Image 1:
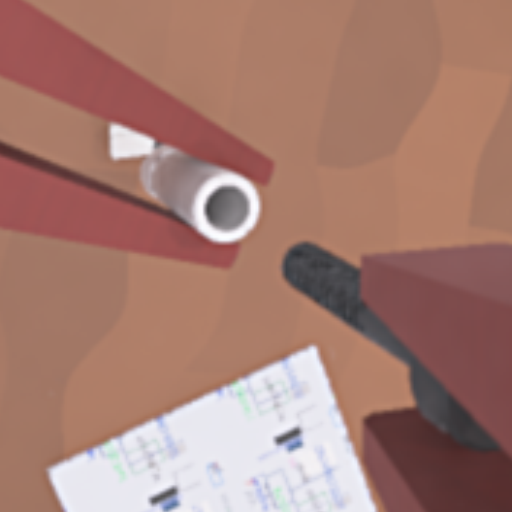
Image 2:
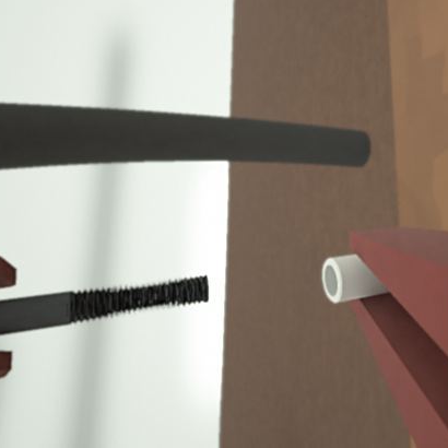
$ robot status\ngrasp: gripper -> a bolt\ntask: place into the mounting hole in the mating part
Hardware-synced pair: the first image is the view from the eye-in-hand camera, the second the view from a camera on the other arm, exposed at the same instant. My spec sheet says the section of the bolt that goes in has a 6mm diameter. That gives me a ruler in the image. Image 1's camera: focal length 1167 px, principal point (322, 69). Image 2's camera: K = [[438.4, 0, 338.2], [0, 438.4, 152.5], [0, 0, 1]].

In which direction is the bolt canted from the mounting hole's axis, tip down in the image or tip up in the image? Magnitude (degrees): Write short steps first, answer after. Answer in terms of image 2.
Tip at (207, 288)
30 mm back along its center line: (27, 313)
If it were straight, that would be at (26, 316)
The difference has a component of 3.1 px up in the image
At about 6.15 px/mm, that's 3.1 / 6.15 = 0.5 mm
Its rear end leans asin(0.5 / 30) = 1° that way, so its tip points down in the image
Answer: Down, 1 degree

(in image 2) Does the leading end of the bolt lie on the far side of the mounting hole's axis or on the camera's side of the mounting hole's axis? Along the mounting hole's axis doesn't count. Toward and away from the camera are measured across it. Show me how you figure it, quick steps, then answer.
Image 2: tip at (207, 288), mounting hole at (330, 280)
Image 1: tip at (303, 264), mounting hole at (227, 208)
Let g be the gap along the axis, d the offset away from image 2's camera, and s the offset downward in image 2
s ≈ -2.5 mm
In image 2 it looks 24.5 mm out along the axis: 0.91 g + 0.41 d + 0.01 s = 24.5
In image 1 it looks 11.3 mm out along the axis: 0.32 g + 0.83 d - 0.46 s = 11.3
Solving: g = 25.9 mm, d = 2.2 mm
Answer: Far side

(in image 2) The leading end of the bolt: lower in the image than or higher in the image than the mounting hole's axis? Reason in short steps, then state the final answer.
Tip at (207, 288), mounting hole at (330, 280)
Gap along the axis ≈ 25.7 mm
Pushed straight in, it lands at (324, 269)
Its miss has a component of 11.5 px up in the image
Scale that way ≈ 4.65 px/mm
Offset = 11.5 / 4.65 = 2.5 mm
Answer: Higher
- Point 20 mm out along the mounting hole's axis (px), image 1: (271, 235)
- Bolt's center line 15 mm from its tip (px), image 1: (353, 296)
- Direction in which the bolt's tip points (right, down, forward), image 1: [-0.38, -0.07, 0.92]
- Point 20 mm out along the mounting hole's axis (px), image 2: (240, 295)
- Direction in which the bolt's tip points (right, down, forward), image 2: [0.91, -0.02, 0.41]
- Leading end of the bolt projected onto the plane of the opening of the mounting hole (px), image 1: (242, 226)
